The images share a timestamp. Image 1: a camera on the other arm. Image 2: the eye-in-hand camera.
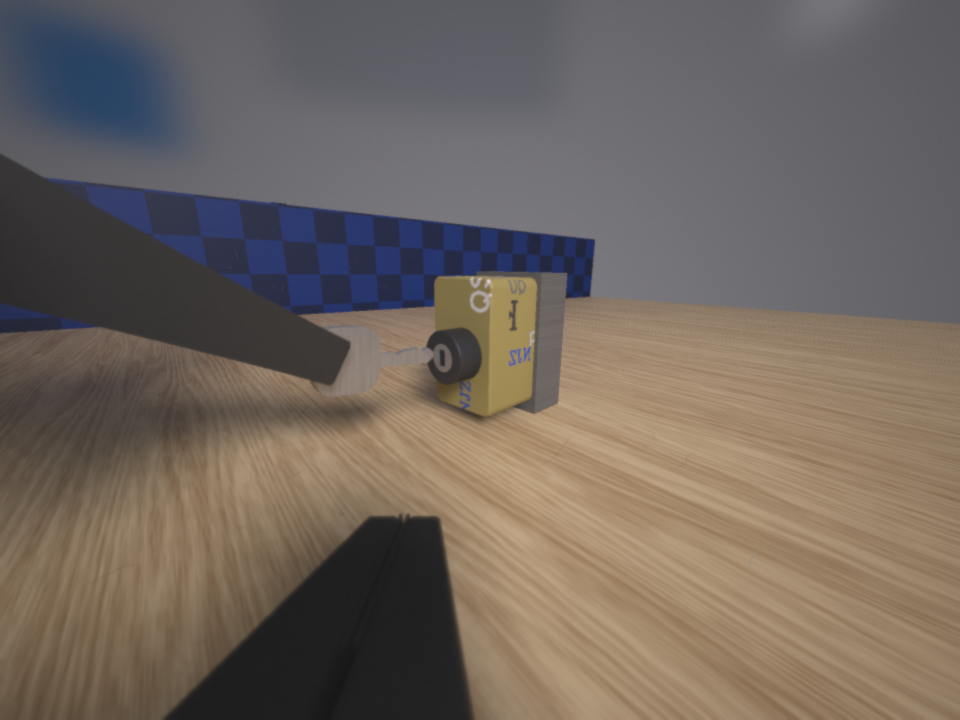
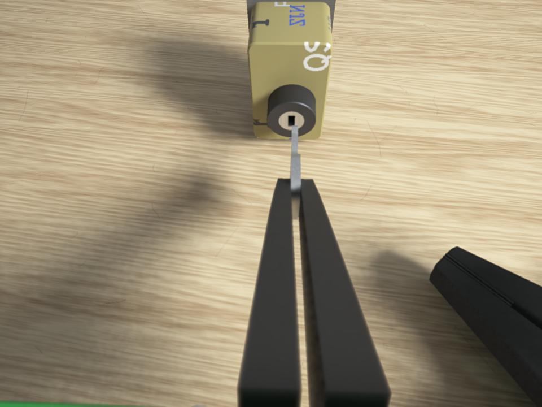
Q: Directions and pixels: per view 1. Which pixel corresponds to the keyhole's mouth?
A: [442, 358]
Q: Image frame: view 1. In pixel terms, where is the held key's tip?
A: [431, 353]
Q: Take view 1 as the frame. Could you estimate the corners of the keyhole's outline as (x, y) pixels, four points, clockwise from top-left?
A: [439, 349], [444, 350], [445, 366], [439, 365]
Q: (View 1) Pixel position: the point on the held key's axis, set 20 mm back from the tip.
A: [390, 357]
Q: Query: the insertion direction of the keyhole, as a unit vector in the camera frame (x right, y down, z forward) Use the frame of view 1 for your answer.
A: [0.68, -0.19, 0.71]
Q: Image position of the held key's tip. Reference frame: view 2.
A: [294, 127]
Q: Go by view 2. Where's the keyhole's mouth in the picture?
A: [291, 121]
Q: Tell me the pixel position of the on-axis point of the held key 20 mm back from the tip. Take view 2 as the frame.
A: [294, 156]
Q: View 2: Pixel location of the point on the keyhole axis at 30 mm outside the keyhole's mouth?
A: [290, 169]
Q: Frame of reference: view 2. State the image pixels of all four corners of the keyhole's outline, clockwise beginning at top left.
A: [288, 115], [295, 115], [294, 126], [287, 126]
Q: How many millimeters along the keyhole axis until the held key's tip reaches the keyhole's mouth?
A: 7 mm
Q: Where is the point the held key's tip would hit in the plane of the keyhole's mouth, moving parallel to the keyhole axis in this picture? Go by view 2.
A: [294, 116]
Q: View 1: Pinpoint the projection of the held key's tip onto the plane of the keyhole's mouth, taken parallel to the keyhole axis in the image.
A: [444, 351]
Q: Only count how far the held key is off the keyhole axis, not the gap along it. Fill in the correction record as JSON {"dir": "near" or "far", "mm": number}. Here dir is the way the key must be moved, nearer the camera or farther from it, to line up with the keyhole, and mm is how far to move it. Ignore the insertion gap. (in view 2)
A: {"dir": "far", "mm": 3}
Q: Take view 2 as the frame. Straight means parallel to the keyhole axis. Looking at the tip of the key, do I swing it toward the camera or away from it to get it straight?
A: Toward
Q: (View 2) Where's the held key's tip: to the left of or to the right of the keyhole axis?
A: right
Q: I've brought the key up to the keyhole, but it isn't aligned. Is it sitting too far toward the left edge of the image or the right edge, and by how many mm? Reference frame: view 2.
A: The right edge, 2 mm
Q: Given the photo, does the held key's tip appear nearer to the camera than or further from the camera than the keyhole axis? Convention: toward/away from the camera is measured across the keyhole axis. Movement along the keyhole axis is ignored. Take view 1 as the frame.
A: nearer
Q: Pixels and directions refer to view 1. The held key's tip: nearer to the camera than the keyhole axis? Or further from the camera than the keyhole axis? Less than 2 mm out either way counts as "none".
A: nearer
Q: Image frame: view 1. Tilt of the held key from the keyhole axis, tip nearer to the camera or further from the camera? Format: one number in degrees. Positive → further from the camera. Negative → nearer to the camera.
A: +1.5
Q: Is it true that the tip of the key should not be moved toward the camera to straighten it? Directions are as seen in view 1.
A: No
